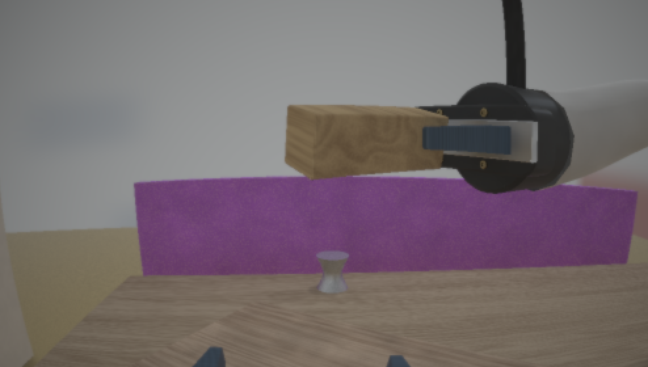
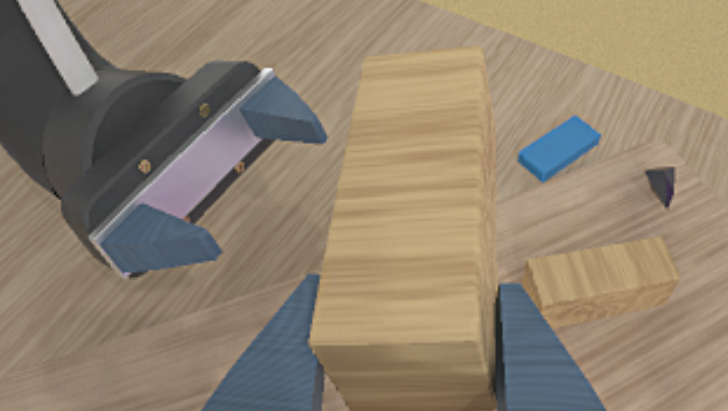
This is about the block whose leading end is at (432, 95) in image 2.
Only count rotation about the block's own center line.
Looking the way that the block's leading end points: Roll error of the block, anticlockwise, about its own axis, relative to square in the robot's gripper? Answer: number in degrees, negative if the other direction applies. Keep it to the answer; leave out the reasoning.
13
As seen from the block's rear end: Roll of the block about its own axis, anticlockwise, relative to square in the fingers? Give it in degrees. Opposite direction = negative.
13
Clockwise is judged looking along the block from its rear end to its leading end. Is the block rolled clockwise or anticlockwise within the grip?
Anticlockwise
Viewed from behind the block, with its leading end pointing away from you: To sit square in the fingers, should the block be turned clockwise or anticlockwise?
Clockwise
